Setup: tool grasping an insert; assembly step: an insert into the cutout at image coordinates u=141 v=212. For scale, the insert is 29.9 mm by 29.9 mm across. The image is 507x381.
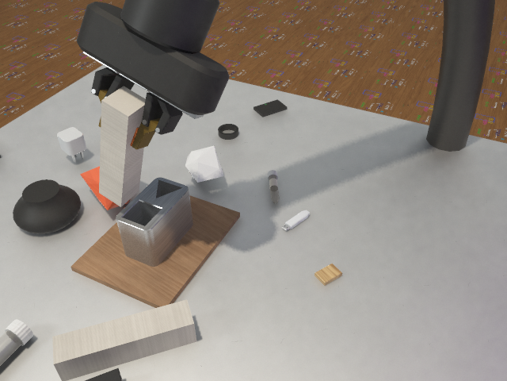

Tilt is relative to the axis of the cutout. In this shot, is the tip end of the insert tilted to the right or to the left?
It's tilted to the left.
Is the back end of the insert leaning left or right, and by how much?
Right, 11°
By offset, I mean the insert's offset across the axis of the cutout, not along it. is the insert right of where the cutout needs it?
no
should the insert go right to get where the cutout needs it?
yes
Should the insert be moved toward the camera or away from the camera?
toward the camera
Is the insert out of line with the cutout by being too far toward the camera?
No
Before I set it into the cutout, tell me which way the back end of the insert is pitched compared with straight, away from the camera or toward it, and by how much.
Toward the camera by 12°
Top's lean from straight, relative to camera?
12° toward the camera.
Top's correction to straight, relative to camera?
12° away from the camera.
